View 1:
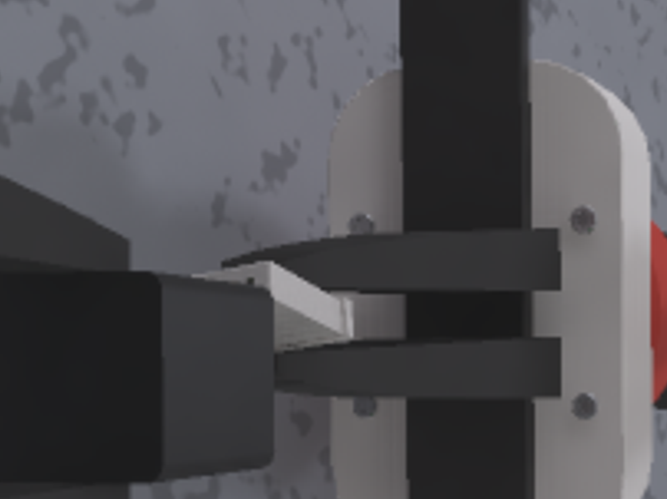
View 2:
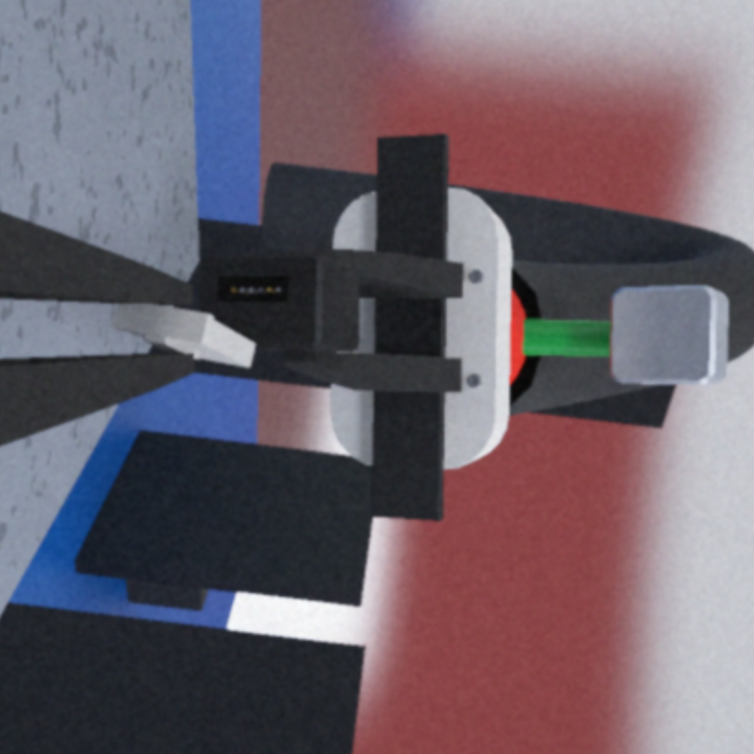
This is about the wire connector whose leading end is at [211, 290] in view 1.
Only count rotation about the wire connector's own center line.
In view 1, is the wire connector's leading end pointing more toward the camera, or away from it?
Toward
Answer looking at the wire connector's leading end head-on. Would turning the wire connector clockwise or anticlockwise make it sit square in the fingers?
Clockwise
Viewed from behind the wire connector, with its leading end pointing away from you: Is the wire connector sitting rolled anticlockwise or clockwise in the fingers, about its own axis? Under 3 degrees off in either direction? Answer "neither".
Clockwise
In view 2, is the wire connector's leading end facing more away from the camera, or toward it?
Away
